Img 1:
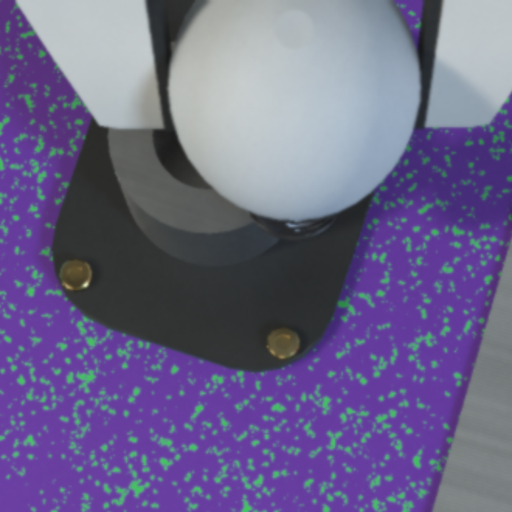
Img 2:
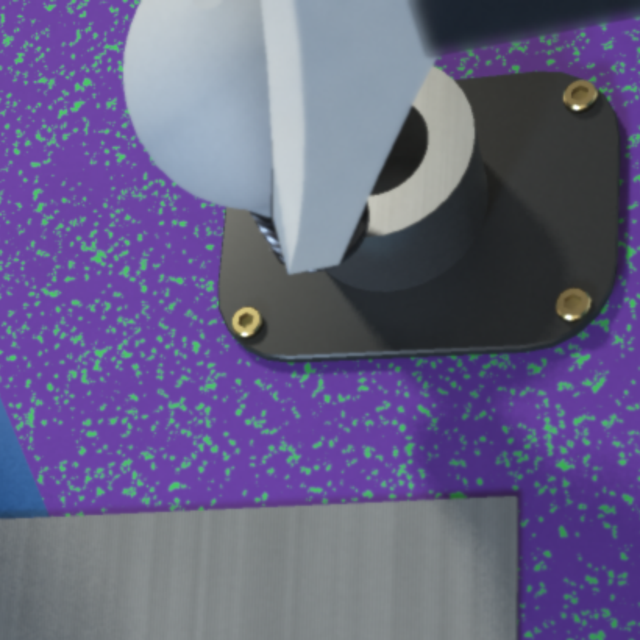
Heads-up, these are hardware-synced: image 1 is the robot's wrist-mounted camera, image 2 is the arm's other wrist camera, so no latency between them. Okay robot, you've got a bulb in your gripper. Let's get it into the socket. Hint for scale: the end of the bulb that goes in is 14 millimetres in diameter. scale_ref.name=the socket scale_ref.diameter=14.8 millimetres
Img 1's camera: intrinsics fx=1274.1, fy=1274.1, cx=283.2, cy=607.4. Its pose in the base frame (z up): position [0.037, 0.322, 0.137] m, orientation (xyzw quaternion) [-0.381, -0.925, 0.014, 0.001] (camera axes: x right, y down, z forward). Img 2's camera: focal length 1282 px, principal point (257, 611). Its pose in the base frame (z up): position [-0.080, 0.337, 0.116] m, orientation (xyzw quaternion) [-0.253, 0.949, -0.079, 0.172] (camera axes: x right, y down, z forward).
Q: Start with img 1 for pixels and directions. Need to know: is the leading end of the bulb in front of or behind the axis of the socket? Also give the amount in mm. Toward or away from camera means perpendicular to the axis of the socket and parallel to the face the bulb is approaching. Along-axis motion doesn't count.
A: in front, 10 mm
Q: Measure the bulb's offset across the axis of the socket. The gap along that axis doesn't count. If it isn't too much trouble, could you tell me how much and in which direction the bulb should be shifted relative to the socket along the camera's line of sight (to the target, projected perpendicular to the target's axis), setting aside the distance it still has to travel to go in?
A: 10 mm away from the camera
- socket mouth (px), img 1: (207, 134)
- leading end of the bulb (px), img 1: (294, 190)
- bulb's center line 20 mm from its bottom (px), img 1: (294, 128)
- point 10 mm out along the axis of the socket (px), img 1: (202, 102)
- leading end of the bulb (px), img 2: (318, 225)
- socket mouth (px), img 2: (373, 145)
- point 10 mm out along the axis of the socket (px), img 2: (356, 99)
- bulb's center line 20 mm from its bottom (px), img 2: (275, 134)
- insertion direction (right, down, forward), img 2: [0.29, 0.24, 0.93]
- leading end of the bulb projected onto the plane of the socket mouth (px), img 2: (327, 244)
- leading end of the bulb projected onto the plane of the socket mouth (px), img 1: (294, 202)
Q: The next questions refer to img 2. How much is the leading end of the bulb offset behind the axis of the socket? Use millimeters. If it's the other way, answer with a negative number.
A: -11
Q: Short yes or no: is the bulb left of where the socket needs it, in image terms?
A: Yes
